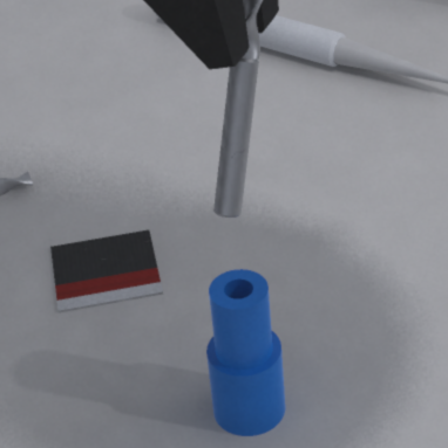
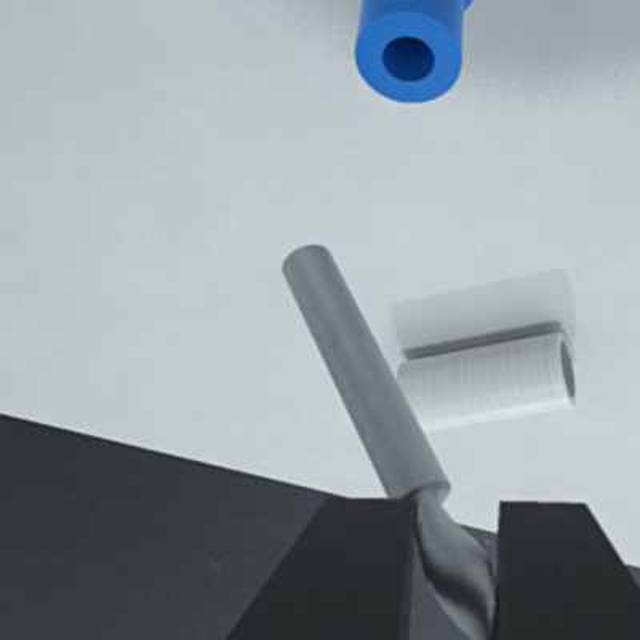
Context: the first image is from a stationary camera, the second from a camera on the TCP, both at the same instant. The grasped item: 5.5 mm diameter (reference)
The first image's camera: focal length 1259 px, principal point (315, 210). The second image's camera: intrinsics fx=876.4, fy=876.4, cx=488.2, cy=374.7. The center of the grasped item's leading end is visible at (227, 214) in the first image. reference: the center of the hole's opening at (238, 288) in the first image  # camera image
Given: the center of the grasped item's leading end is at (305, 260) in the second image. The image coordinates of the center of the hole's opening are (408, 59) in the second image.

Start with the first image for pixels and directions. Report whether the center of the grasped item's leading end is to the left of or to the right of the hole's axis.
Left
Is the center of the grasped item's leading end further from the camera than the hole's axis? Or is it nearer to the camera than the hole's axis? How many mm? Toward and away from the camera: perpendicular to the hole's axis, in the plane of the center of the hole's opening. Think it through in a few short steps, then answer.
The first image: leading end at (227, 214), hole at (238, 288)
The second image: leading end at (305, 260), hole at (408, 59)
Let g be the gap along the axis, d the offset away from the first image's camera, and s the offset to the right in the first image
s ≈ -1.0 mm
In the first image it looks 14.7 mm out along the axis: 0.74 g + 0.67 d = 14.7
In the second image it looks 21.1 mm out along the axis: 0.59 g - 0.45 d + 0.67 s = 21.1
Solving: g = 29.1 mm, d = -10.2 mm
Answer: 10.2 mm nearer
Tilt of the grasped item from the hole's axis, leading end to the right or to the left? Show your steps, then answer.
Leading end at (227, 214)
30 mm back along its center line: (244, 63)
If it were straight, that would be at (214, 86)
The difference has a component of 32.0 px to the right
At about 5.4 px/mm, that's 32.0 / 5.4 = 5.9 mm
Its rear end leans asin(5.9 / 30) = 11° that way, so its leading end points to the left
Answer: Left
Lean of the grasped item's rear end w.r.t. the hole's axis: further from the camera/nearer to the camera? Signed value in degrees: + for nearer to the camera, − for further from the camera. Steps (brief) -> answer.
If it were straight, the grasped item would be seen about 51° from end-on
It's seen about 76° from end-on
Its rear end leans 76 - 51 = 25° further from the camera, so its leading end points nearer to the camera
Answer: -25
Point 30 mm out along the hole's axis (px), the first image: (228, 179)
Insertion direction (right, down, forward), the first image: [0.03, 0.78, 0.63]
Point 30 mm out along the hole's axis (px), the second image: (392, 245)
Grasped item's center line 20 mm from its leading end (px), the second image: (377, 406)
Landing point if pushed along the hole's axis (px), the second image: (333, 83)
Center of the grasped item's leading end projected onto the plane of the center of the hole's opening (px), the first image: (237, 321)
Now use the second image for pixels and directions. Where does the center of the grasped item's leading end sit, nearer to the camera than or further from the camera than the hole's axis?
Further
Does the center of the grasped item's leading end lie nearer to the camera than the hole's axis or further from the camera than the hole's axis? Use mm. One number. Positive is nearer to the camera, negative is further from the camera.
-5.4
